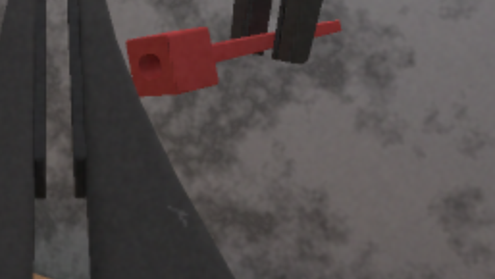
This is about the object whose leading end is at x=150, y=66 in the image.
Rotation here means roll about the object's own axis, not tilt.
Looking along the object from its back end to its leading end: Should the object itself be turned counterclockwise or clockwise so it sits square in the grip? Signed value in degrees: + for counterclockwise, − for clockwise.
15
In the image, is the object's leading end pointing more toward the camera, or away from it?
toward
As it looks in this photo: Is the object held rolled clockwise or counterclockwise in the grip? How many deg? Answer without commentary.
counterclockwise, 15°
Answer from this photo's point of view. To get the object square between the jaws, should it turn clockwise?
yes
